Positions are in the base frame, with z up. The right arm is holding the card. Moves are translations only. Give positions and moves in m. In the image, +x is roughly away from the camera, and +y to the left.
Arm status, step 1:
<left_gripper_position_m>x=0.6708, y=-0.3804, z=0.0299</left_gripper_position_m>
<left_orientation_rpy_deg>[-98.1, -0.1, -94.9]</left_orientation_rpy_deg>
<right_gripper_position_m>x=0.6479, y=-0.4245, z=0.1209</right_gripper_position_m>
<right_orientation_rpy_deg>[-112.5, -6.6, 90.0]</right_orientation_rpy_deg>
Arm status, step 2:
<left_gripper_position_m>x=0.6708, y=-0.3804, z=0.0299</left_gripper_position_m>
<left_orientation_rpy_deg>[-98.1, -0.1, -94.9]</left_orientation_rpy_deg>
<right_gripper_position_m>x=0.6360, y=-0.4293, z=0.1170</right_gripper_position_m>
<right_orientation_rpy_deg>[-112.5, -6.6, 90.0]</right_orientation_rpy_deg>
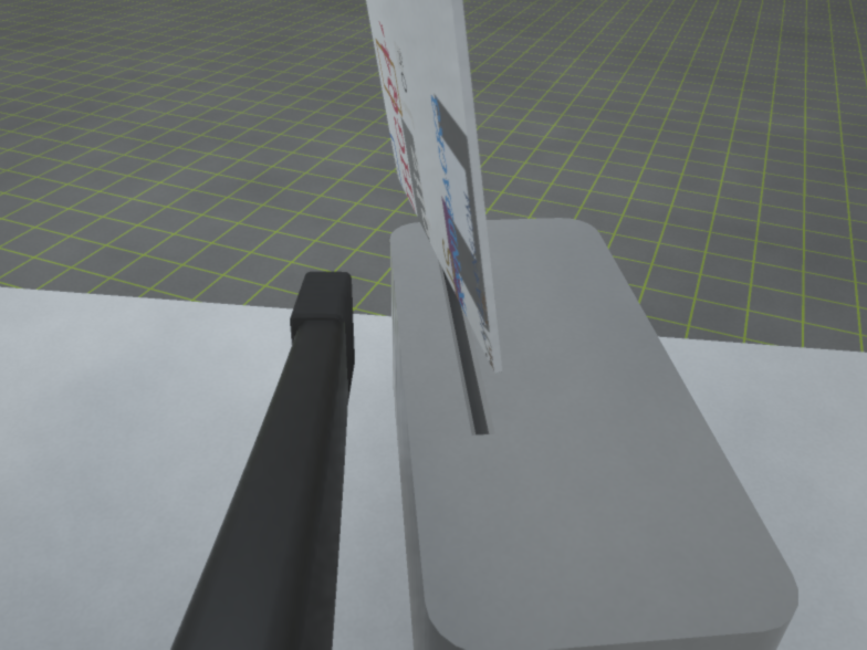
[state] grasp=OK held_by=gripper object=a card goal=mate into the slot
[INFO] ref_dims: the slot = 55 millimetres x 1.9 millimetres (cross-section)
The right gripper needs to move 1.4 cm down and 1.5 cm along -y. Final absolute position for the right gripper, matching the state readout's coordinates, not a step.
x=0.6360, y=-0.4443, z=0.1030
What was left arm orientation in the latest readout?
[-98.1, -0.1, -94.9]
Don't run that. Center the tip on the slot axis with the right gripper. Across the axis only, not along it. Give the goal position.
x=0.6492, y=-0.4343, z=0.1170
